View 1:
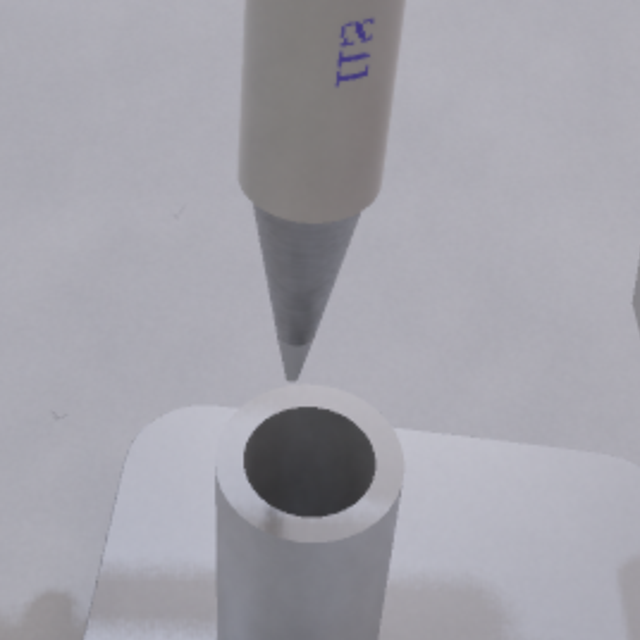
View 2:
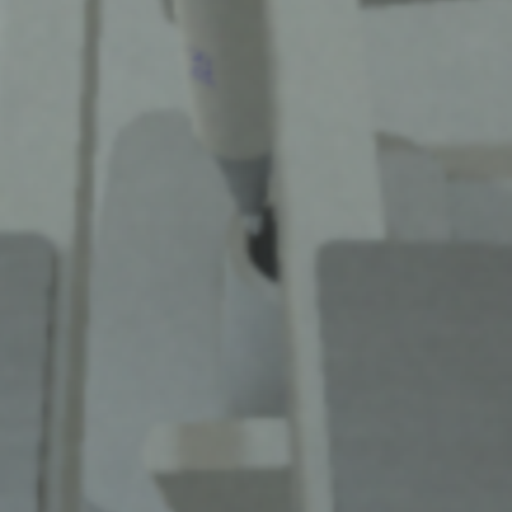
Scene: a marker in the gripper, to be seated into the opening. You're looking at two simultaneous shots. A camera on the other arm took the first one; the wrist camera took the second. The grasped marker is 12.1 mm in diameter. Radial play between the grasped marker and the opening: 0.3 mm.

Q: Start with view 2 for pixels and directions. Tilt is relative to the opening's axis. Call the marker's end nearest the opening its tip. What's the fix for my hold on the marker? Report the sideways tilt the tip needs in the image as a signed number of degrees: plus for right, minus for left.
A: -5°

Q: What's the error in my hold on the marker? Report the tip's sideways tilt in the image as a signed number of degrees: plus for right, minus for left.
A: 5°

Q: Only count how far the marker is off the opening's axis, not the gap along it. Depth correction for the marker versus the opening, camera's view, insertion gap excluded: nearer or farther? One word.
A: farther

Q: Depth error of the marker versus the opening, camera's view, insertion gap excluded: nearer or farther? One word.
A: nearer

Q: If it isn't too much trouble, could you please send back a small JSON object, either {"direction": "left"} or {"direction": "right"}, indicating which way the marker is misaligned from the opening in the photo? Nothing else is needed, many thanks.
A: {"direction": "left"}
